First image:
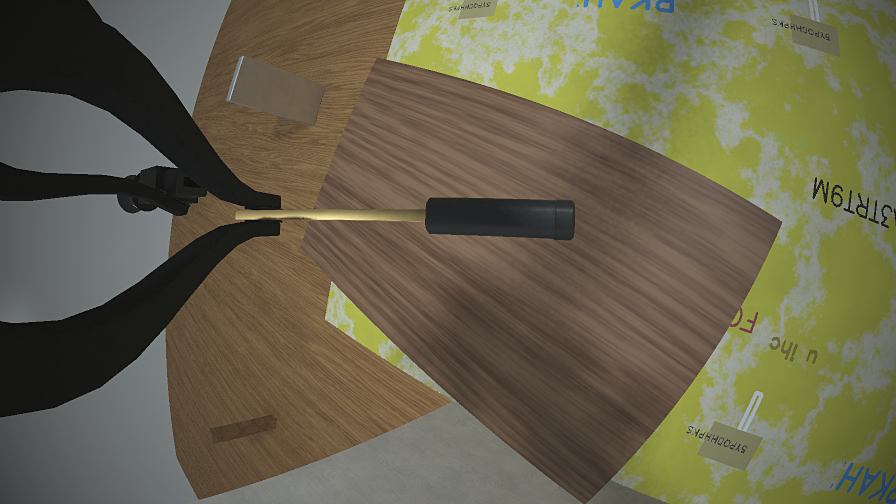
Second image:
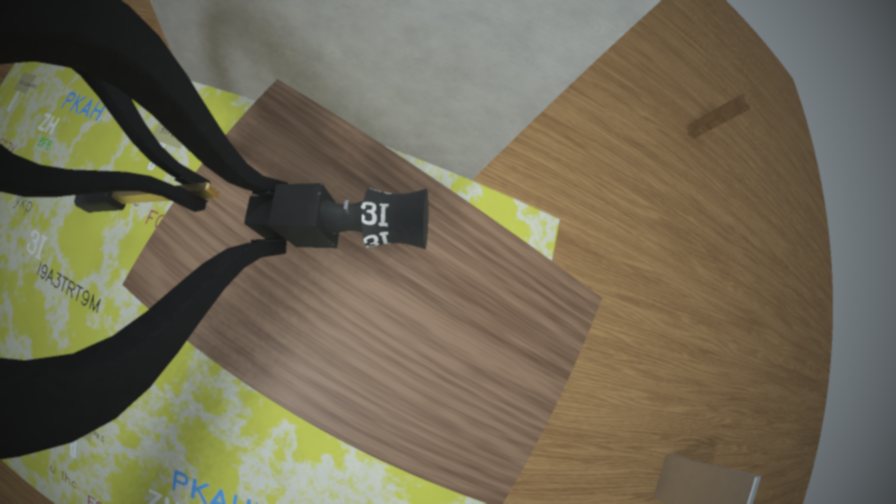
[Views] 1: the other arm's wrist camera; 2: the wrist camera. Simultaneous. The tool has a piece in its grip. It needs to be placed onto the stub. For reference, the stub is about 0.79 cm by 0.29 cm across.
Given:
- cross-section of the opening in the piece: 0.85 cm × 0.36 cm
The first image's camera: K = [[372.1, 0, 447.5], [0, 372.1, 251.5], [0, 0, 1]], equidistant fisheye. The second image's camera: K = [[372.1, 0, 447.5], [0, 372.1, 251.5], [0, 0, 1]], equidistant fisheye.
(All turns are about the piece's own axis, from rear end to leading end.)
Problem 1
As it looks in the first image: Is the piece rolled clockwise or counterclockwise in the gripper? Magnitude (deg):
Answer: counterclockwise, 20 degrees

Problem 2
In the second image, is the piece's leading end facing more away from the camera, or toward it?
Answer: away

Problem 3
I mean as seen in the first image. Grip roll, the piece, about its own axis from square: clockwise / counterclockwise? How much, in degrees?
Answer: counterclockwise, 20 degrees

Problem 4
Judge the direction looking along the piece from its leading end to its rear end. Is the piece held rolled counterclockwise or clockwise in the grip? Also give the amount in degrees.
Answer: counterclockwise, 20 degrees

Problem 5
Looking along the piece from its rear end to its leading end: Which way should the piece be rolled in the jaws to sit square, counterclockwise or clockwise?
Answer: counterclockwise
